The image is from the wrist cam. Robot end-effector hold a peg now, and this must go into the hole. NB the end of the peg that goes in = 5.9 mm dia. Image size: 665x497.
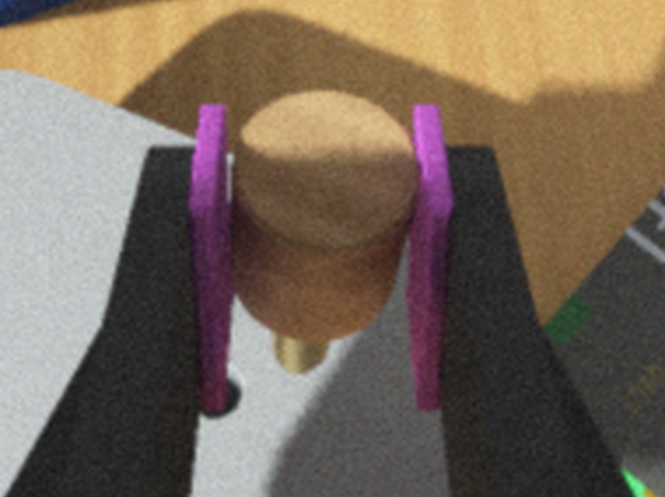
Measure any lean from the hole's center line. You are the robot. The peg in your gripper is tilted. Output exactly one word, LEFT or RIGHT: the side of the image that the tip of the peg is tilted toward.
LEFT
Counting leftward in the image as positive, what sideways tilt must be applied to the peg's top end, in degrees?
5°
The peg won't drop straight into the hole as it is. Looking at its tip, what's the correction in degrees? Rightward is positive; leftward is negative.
+5°
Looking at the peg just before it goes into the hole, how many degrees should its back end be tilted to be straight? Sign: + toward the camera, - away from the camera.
+5°
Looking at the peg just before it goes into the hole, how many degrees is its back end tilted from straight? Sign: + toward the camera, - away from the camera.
-5°
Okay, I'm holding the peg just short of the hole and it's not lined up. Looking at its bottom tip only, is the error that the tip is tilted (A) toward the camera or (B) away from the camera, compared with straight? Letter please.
A
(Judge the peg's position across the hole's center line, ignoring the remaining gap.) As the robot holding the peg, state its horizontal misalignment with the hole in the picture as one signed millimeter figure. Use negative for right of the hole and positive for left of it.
-9.3 mm
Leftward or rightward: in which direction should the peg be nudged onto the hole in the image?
Leftward
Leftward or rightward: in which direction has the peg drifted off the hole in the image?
Rightward
